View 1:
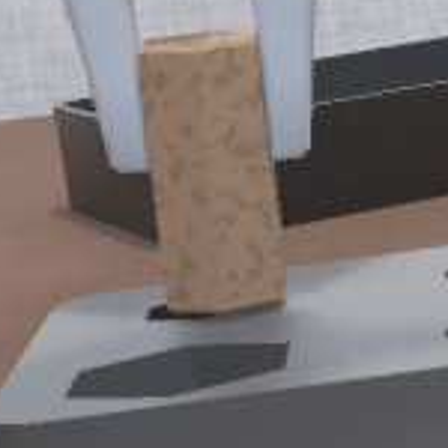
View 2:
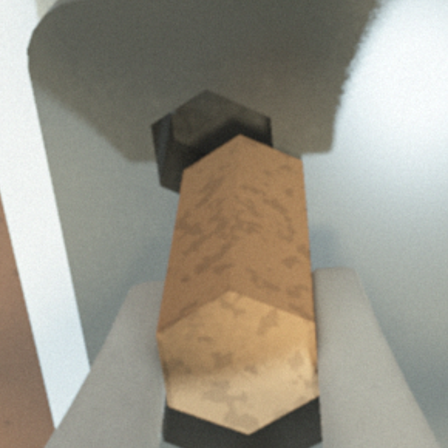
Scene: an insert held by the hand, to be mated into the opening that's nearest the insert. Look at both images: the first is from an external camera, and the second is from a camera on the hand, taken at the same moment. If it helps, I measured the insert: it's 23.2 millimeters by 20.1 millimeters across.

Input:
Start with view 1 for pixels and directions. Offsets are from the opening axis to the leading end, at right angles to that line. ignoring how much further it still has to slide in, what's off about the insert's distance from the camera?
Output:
it's too close
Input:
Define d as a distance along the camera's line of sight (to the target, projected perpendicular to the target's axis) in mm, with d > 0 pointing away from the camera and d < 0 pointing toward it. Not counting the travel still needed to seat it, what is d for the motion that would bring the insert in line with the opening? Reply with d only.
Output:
7.9
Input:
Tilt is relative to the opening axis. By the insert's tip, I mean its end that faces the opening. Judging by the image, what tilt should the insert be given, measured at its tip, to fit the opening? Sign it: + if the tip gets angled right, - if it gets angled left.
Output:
3°
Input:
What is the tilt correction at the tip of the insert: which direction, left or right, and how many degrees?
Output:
Right, 3°
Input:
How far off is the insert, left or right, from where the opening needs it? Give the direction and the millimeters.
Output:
4.2 mm right
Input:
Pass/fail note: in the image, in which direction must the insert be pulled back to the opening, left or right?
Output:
Left
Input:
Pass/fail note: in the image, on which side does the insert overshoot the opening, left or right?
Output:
Right
